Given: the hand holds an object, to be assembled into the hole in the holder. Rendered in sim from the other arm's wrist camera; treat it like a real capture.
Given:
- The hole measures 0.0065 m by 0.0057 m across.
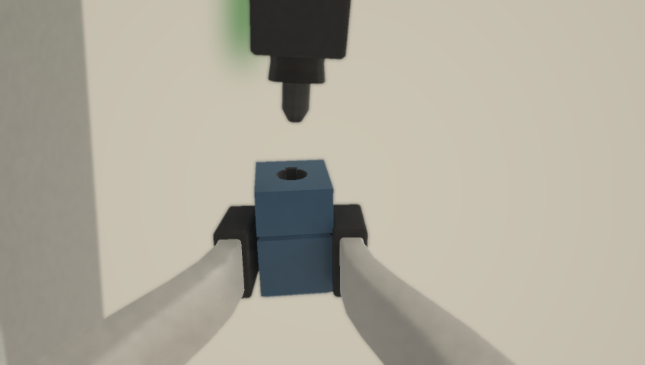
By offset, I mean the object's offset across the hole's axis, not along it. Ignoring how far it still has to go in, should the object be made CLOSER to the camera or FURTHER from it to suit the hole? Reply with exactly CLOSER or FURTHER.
FURTHER
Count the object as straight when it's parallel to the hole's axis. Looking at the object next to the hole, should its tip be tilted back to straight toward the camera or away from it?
Its tip should be tilted back toward the camera.
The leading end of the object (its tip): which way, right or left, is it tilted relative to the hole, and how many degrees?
Left, 3°
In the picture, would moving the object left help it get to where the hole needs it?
Yes
